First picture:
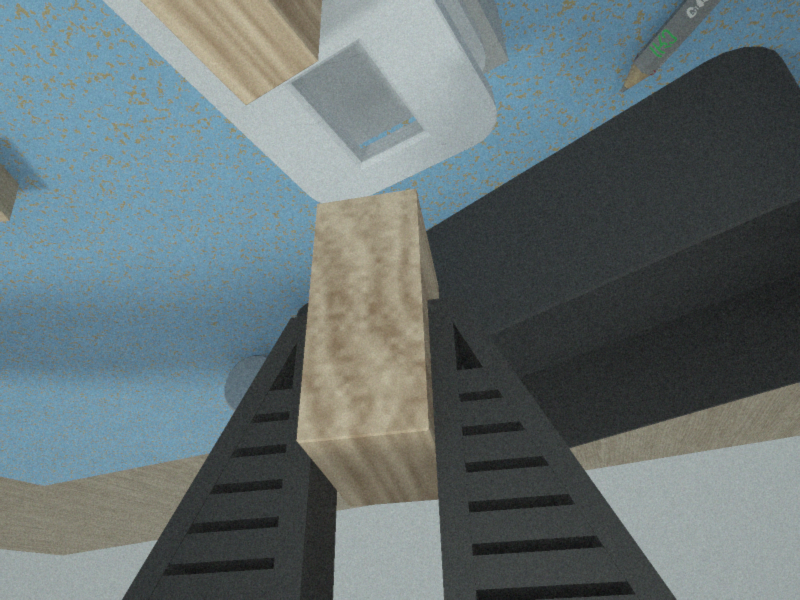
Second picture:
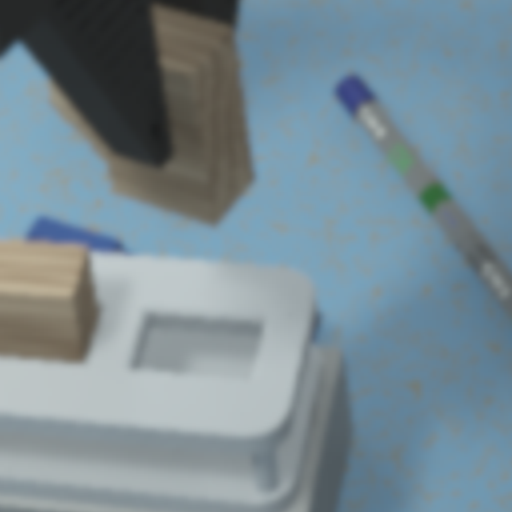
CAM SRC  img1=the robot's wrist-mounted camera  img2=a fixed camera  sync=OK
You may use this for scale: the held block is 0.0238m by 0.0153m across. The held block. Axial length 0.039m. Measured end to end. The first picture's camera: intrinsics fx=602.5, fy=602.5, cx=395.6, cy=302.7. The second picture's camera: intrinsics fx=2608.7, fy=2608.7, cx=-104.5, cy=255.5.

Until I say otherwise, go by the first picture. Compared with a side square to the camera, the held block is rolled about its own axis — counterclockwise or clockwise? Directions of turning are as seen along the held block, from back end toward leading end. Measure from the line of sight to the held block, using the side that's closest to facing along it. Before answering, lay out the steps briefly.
Across its leading end, its midline runs from (338, 253) to (428, 240)
Square to the camera, that would run from (336, 247) to (428, 246)
So it's rolled about 12° counterclockwise
Answer: Counterclockwise
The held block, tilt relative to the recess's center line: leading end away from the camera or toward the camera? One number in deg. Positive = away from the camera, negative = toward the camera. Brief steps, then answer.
Leading end at (382, 246)
30 mm back along its center line: (383, 411)
If it were straight, that would be at (387, 414)
The difference has a component of 2.8 px toward the camera
At about 3.05 px/mm, that's 2.8 / 3.05 = 0.9 mm
Its back end leans asin(0.9 / 30) = 2° that way, so its leading end points away from the camera
Answer: 2
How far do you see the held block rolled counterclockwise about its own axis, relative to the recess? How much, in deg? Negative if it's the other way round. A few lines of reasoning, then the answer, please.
Across its leading end, its midline runs from (338, 253) to (428, 240)
Matched to the recess, that would run from (345, 263) to (422, 229)
So it's rolled about 21° clockwise
Answer: -21
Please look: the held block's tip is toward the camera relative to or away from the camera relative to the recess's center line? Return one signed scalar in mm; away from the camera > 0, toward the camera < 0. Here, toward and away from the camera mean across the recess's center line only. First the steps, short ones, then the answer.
The first picture: leading end at (382, 246), recess at (360, 111)
The second picture: leading end at (184, 187), recess at (198, 342)
Let g be the gap along the axis, d the offset away from the first picture's camera, and s the offset to the right in the first picture
s ≈ 3.7 mm
In the first picture it looks 21.4 mm out along the axis: 0.61 g + 0.79 d - 0.02 s = 21.4
In the second picture it looks 30.6 mm out along the axis: 0.7 g - 0.54 d + 0.47 s = 30.6
Solving: g = 39.0 mm, d = -2.9 mm
Answer: -2.9
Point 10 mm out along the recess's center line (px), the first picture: (360, 143)
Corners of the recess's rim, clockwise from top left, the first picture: (290, 86), (358, 44), (424, 133), (361, 165)
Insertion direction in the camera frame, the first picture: [-0.03, -0.82, 0.57]
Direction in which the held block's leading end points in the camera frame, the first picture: [-0.02, -0.81, 0.59]
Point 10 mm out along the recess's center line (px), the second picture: (194, 308)
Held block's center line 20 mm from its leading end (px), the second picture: (171, 111)
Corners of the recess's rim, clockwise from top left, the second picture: (147, 308), (265, 318), (251, 376), (131, 365)
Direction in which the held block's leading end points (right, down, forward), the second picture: [0.20, 0.72, 0.67]
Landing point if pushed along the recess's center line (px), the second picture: (200, 325)
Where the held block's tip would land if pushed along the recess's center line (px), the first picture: (378, 98)
